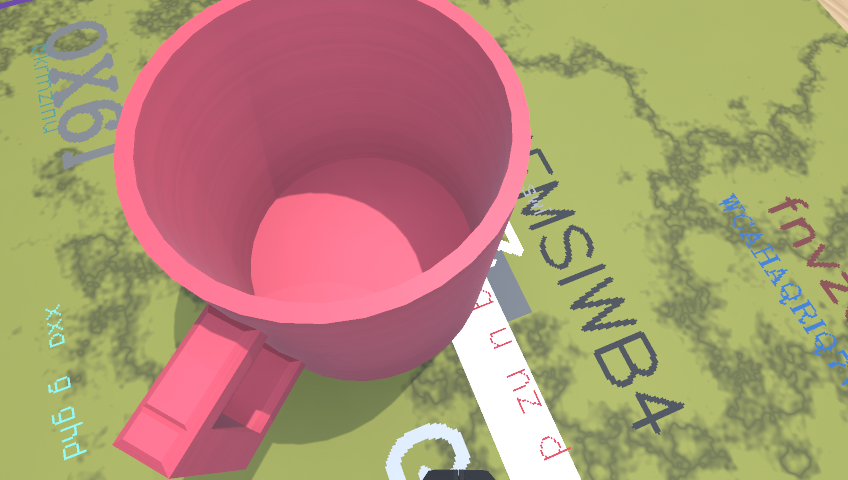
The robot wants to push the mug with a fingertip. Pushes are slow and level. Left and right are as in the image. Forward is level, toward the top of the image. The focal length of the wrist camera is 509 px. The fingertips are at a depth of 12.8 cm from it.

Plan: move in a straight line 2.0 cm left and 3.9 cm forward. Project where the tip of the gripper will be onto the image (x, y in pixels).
(381, 320)

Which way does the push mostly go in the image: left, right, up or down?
up

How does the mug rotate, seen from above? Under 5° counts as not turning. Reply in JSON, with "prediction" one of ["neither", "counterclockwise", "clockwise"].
{"prediction": "neither"}
